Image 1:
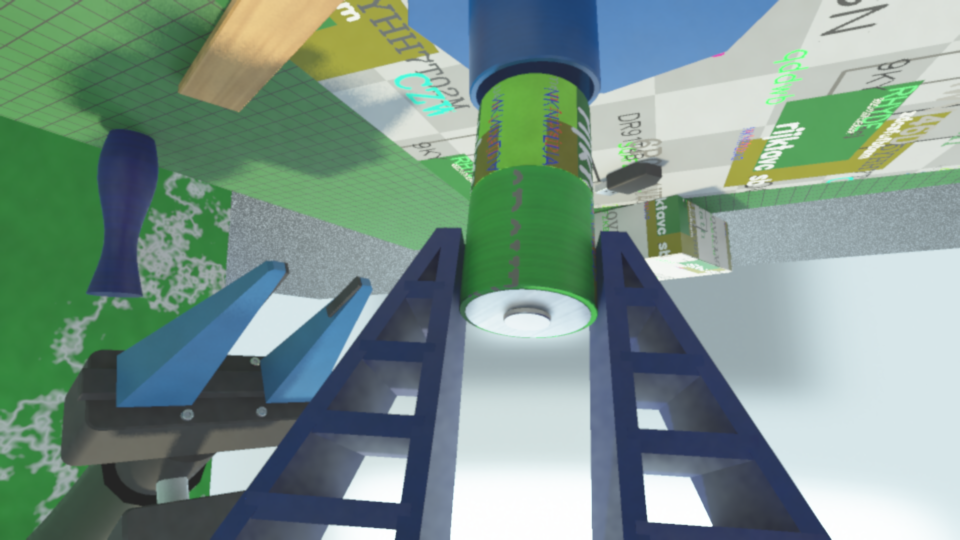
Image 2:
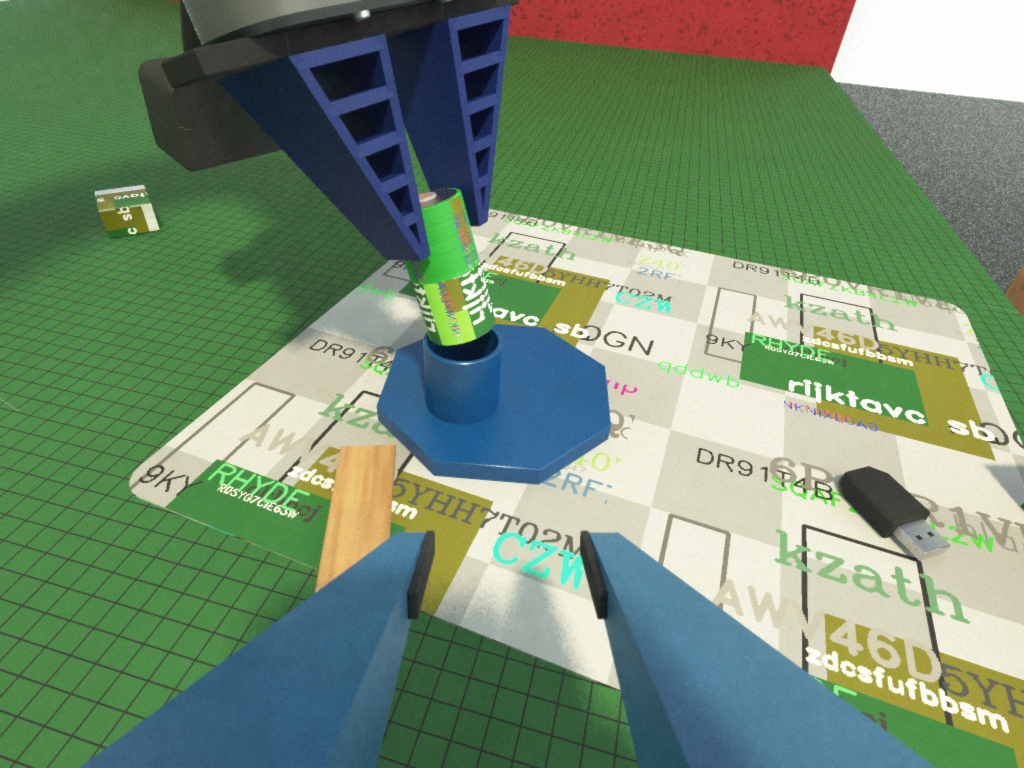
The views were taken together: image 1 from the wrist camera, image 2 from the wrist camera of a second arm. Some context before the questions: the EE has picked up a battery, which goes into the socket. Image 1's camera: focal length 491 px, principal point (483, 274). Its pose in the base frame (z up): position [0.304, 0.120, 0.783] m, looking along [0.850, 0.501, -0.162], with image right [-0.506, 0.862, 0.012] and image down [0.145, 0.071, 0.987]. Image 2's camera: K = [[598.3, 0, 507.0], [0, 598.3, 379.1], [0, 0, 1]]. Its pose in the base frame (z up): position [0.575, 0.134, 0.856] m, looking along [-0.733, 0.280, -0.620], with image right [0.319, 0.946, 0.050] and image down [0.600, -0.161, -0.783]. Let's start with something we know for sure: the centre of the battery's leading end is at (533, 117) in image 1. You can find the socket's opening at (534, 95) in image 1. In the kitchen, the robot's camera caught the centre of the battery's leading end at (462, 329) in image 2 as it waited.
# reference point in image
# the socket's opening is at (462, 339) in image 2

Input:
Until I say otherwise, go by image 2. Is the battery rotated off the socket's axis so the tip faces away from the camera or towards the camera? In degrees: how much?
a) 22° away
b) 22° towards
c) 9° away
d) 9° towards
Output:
d

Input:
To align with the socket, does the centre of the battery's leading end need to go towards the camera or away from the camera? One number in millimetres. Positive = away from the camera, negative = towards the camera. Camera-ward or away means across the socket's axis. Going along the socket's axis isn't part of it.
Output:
0.5
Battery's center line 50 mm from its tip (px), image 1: (527, 316)
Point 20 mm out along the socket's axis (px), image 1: (537, 176)
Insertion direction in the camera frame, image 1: [-0.01, -0.99, 0.16]
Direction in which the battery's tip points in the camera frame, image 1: [0.07, -0.89, 0.45]
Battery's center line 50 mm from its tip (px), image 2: (423, 199)
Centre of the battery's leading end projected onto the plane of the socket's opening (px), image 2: (462, 340)
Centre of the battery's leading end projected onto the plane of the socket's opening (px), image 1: (532, 96)
